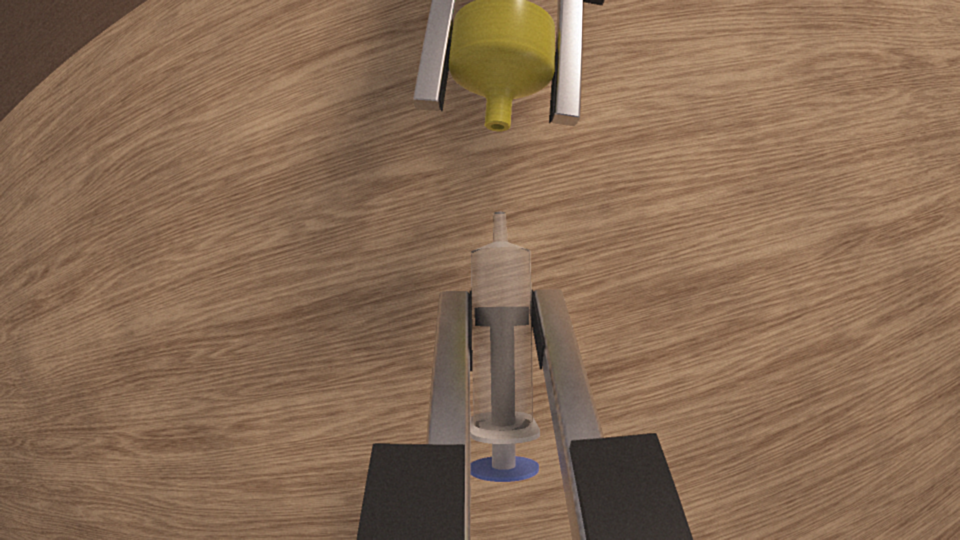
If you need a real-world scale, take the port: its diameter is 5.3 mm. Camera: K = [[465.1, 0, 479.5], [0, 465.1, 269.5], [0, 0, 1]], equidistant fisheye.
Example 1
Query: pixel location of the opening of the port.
x=497, y=126

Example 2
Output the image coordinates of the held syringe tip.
x=499, y=212

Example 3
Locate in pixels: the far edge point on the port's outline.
x=497, y=129

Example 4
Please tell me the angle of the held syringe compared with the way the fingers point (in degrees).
54

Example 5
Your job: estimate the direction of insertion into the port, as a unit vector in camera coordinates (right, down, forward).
[0.07, -0.99, 0.10]

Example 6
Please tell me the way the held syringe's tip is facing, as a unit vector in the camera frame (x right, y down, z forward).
[-0.02, -1.00, 0.10]

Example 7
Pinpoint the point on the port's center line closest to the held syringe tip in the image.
x=491, y=217

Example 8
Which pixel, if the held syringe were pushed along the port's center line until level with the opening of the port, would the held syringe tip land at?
x=505, y=118

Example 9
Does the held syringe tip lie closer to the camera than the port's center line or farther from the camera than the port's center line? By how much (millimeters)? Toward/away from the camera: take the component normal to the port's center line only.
8 mm closer

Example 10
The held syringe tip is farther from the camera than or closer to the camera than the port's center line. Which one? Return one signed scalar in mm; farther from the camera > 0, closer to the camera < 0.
-8

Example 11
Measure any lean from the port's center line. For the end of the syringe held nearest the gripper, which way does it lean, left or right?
right

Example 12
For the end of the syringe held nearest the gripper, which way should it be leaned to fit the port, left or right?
left
